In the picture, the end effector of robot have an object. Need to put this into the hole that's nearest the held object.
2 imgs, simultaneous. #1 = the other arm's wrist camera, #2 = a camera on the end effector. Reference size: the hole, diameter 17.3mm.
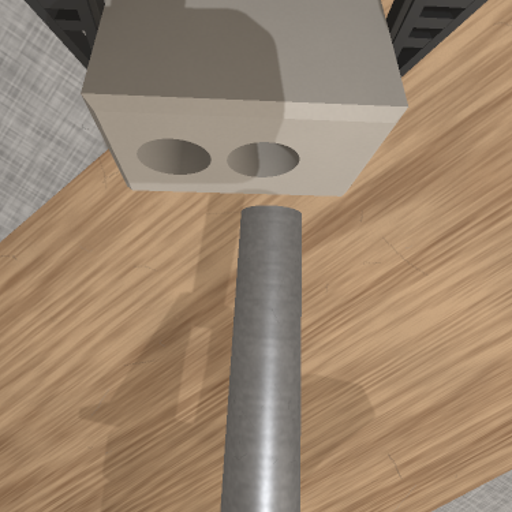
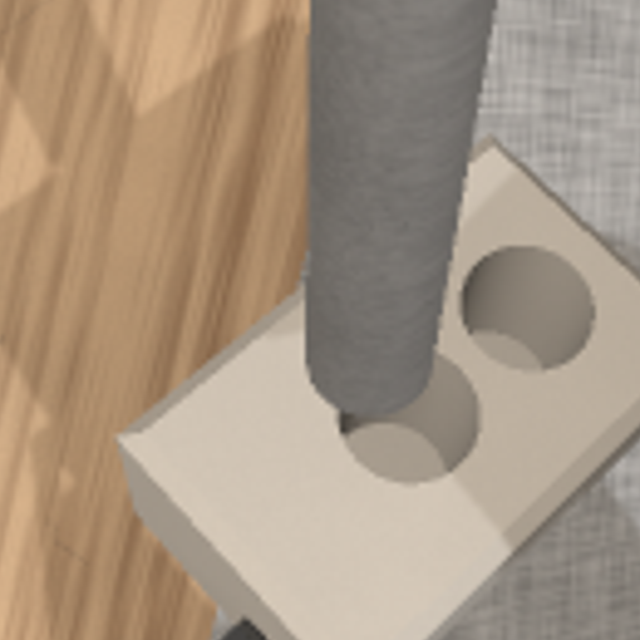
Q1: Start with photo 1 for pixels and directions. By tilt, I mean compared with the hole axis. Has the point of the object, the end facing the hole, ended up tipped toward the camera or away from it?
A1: Toward the camera
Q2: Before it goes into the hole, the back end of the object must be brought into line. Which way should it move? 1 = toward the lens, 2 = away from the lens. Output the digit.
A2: 1
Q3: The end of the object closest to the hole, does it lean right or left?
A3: It leans right.
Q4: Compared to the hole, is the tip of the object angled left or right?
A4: Right.
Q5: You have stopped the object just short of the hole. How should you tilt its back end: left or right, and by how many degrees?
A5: Right, 4°
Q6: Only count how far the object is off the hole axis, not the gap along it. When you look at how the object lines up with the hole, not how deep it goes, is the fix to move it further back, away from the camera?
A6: No
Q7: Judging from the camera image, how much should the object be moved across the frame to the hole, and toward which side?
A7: 1.6 mm toward the left
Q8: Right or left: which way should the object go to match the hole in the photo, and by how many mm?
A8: Left, 1.6 mm
